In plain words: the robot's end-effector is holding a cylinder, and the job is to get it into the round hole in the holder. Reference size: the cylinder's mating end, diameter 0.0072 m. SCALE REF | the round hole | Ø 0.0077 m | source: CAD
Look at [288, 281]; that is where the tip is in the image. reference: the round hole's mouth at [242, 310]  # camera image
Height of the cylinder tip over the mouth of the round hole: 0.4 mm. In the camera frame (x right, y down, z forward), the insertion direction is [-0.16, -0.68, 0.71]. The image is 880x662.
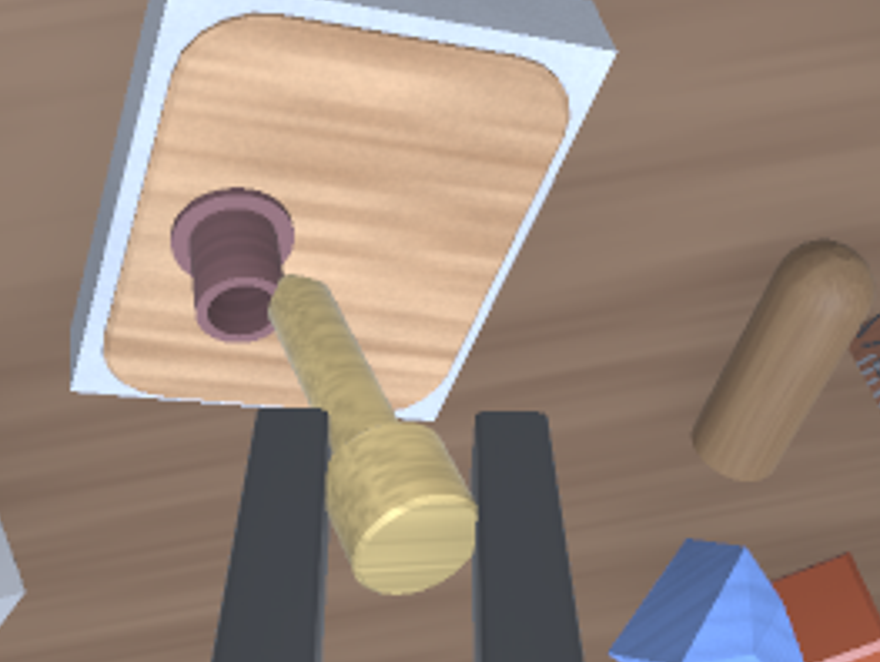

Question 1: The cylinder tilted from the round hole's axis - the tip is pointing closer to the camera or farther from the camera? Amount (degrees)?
farther, 5°

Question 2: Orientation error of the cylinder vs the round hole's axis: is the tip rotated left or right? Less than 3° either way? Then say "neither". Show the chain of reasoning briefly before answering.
Tip at [288, 281]
30 mm back along its center line: [382, 472]
If it were straight, that would be at [325, 502]
The difference has a component of 60.9 px right
At about 10.65 px/mm, that's 60.9 / 10.65 = 5.7 mm
Its back end leans asin(5.7 / 30) = 11° that way, so its tip points left
Answer: left

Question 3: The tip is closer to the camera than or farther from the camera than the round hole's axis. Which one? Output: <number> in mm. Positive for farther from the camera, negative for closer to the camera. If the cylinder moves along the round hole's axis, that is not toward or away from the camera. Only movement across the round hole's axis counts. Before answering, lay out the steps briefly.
Tip at [288, 281], round hole at [242, 310]
Gap along the axis ≈ 0.4 mm
Pushed straight in, it lands at [287, 279]
Its miss has a component of 24.5 px closer to the camera
Scale that way ≈ 6.43 px/mm
Offset = 24.5 / 6.43 = 3.8 mm
Answer: -3.8
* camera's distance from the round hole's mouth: 16.1 cm
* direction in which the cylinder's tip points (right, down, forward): [-0.35, -0.59, 0.73]
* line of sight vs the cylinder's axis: 42°
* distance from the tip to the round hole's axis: 6.6 mm
